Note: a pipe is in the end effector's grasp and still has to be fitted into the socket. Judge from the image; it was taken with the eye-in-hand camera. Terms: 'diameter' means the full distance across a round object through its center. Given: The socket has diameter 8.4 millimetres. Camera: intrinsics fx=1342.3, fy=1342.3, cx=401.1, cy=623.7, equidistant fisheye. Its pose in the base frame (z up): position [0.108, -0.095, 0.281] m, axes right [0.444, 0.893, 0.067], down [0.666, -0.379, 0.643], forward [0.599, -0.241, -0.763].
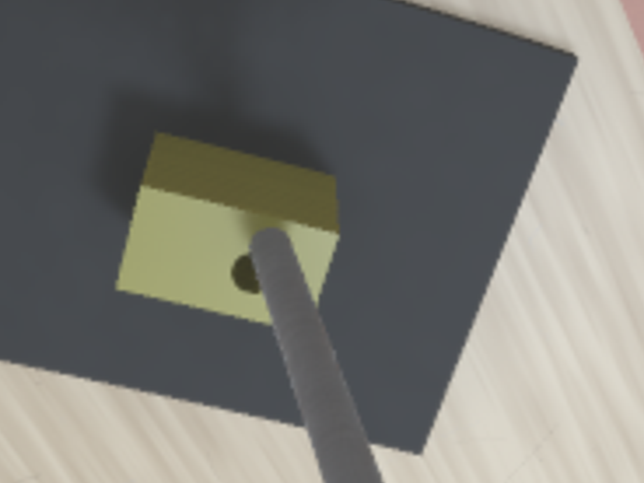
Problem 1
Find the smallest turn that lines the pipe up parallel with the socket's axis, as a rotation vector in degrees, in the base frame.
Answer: [8, -6, 0]
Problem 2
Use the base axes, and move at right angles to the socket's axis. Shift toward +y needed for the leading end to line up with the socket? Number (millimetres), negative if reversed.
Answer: -6
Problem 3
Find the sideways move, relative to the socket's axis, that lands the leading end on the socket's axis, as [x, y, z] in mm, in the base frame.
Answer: [4.0, -5.7, 0.0]
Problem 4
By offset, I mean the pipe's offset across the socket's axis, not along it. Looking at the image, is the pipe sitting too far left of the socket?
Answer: No
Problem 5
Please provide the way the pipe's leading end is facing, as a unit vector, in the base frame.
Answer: [-0.10, -0.13, -0.99]
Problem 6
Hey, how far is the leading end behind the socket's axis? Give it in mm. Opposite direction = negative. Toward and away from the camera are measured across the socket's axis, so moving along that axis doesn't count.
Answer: -6
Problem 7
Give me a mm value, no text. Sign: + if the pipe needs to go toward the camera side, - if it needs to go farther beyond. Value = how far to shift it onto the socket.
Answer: -6
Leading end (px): (270, 246)
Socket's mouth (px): (253, 273)
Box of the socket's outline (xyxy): [231, 252, 276, 293]
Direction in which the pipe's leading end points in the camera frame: [-0.23, -0.65, 0.73]
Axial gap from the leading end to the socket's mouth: 2 mm
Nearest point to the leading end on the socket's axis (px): (253, 278)
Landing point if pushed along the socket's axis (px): (270, 241)
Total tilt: 9.5°
